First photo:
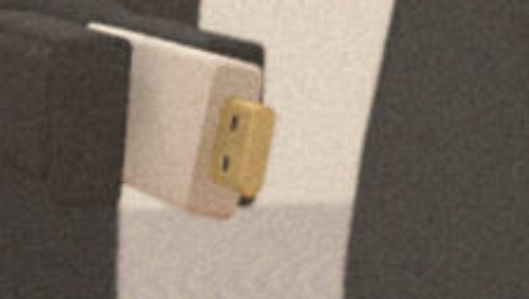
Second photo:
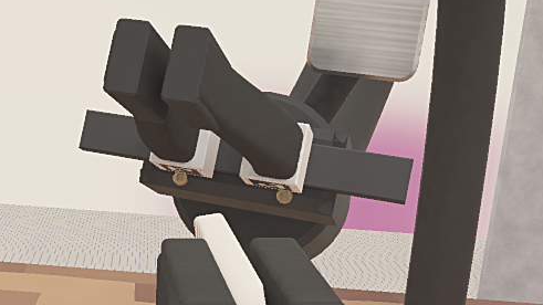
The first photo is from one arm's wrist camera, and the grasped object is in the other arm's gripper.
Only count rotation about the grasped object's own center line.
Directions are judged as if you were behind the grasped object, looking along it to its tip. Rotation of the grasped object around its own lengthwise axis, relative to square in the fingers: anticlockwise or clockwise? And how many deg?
Anticlockwise, 9°
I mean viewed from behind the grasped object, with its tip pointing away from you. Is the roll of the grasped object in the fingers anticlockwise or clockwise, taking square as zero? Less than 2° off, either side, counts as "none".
Anticlockwise
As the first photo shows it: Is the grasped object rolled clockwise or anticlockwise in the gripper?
Clockwise
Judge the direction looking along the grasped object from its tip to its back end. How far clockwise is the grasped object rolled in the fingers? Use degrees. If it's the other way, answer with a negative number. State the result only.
9
